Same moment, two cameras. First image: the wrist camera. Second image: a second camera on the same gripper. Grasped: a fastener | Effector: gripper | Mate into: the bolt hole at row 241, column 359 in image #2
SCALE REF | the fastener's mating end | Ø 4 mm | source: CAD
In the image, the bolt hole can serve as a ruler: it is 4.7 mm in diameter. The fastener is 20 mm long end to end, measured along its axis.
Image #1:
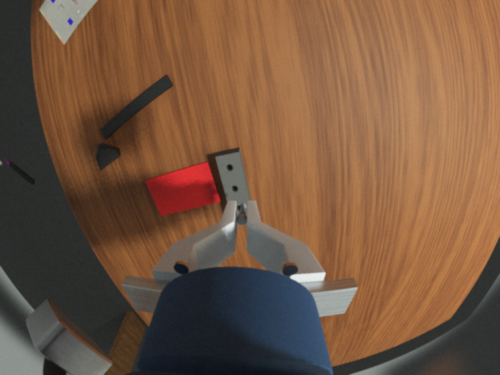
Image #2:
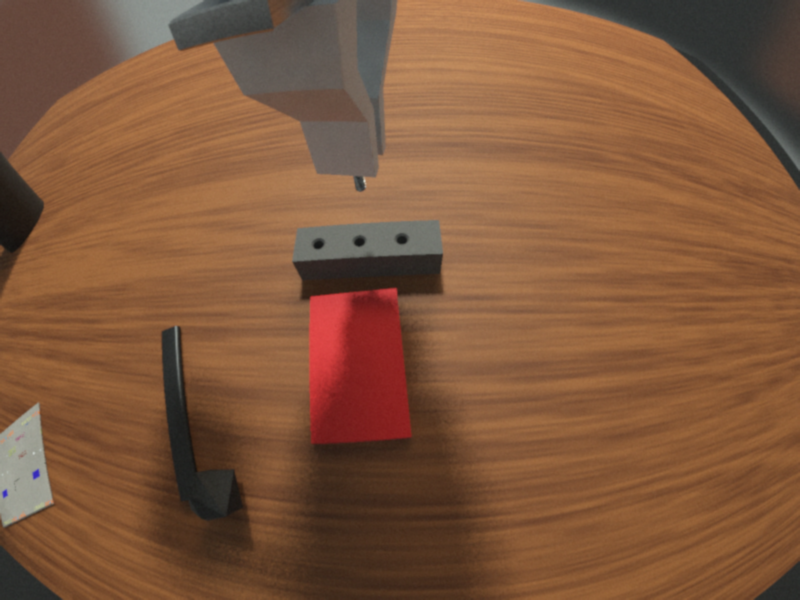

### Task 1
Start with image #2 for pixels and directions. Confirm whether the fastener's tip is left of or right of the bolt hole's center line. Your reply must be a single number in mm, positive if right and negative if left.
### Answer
+4.5
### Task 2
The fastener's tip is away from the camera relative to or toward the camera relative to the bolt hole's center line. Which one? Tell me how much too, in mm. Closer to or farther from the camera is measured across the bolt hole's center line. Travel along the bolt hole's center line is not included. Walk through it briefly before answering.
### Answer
Image #2: tip at (360, 188), bolt hole at (359, 241)
Image #1: tip at (243, 205), bolt hole at (234, 189)
Let g be the gap along the axis, d the offset away from image #2's camera, and s the offset to the right in image #2
s ≈ 4.5 mm
In image #2 it looks 19.6 mm out along the axis: 0.61 g + 0.79 d - 0.02 s = 19.6
In image #1 it looks 10.2 mm out along the axis: 0.41 g - 0.47 d + 0.78 s = 10.2
Solving: g = 23.8 mm, d = 6.5 mm
Answer: away, 6.5 mm
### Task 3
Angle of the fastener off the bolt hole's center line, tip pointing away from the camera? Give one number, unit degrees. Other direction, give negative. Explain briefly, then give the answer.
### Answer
If it were straight, the fastener would be seen about 46° from end-on
It's seen about 45° from end-on
Its tail end leans 46 - 45 = 1° toward the camera, so its tip points away from the camera
Answer: +1
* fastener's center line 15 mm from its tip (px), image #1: (242, 216)
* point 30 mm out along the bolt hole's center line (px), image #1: (231, 207)
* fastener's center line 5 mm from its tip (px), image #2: (359, 179)
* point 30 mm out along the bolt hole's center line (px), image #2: (348, 190)
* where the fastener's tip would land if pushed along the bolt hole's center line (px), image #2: (367, 227)
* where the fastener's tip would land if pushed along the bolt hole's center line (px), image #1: (244, 191)
